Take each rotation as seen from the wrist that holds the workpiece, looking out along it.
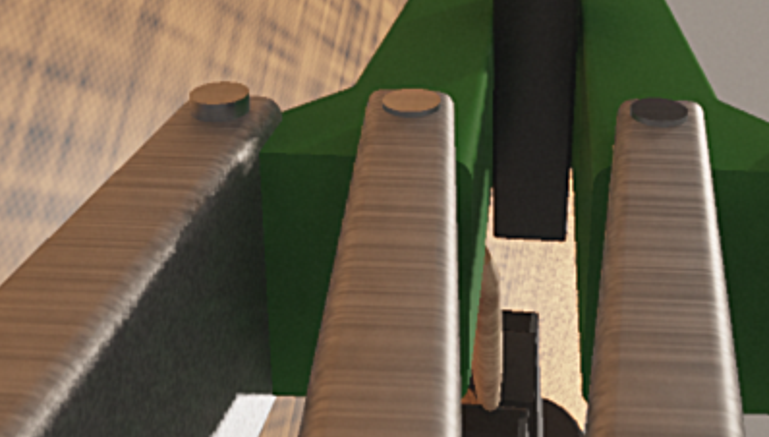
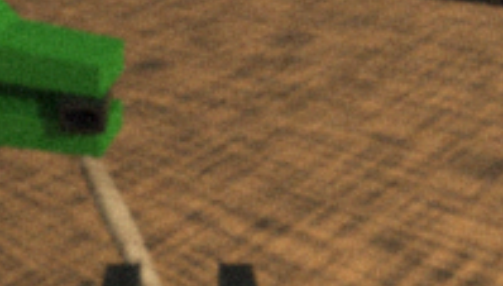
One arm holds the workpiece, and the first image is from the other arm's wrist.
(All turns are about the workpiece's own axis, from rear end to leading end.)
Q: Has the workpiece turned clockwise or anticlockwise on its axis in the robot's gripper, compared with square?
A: Clockwise
